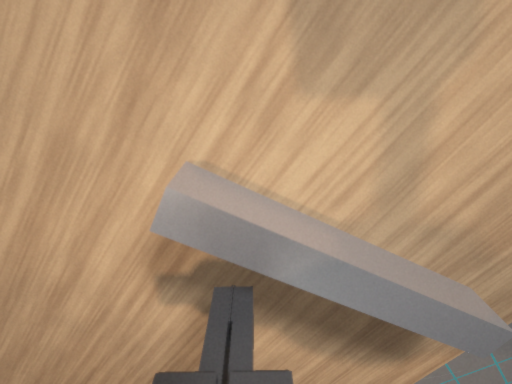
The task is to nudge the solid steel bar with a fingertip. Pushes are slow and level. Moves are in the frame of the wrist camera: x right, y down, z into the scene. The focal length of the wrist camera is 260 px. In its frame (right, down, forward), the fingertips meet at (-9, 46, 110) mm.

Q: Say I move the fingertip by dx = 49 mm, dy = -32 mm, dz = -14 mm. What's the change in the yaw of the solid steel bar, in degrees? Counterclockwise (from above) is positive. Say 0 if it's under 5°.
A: -29

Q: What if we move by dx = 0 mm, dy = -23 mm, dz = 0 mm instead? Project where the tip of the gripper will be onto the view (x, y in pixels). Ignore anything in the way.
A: (234, 246)
